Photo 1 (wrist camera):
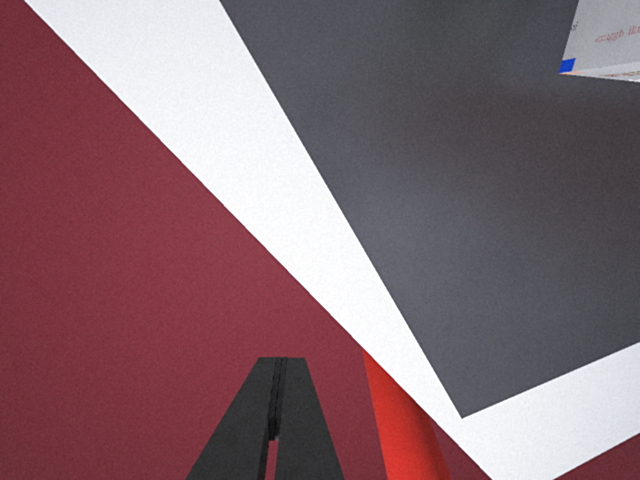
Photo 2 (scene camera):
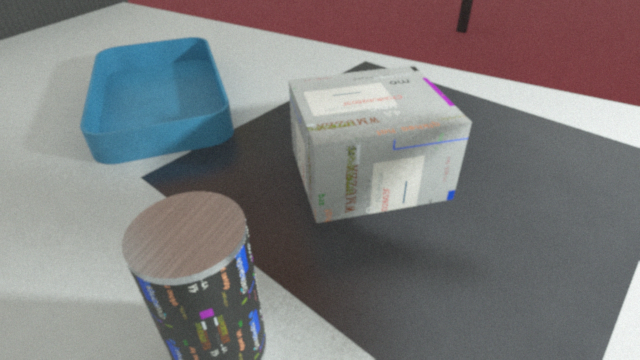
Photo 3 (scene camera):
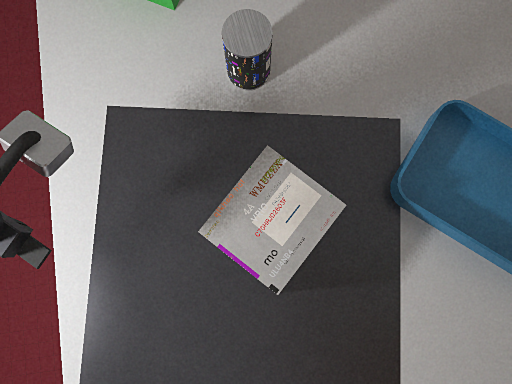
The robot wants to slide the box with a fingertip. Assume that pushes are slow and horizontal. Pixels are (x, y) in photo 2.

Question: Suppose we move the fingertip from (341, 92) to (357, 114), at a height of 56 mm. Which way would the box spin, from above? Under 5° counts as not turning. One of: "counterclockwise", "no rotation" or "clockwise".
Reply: no rotation
